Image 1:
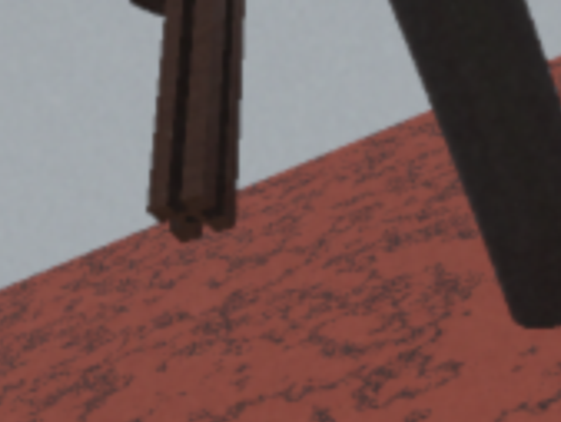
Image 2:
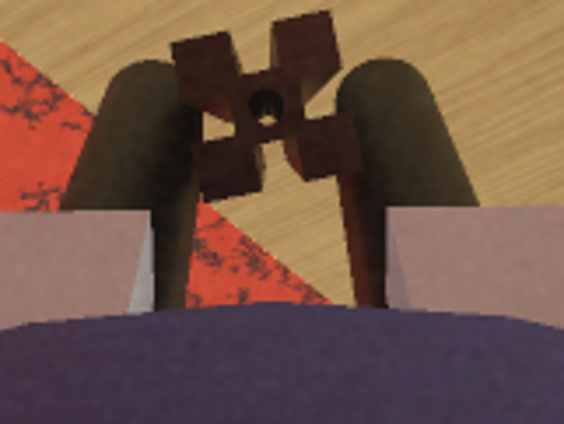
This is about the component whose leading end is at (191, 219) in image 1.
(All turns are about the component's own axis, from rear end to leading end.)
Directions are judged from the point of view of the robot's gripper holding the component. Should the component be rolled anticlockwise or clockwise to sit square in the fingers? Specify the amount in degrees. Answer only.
Clockwise, 11 degrees

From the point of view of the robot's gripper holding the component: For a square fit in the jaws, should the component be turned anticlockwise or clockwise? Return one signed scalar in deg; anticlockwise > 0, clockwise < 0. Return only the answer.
-11

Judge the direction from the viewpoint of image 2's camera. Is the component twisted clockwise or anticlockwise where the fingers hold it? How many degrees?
Anticlockwise, 11 degrees
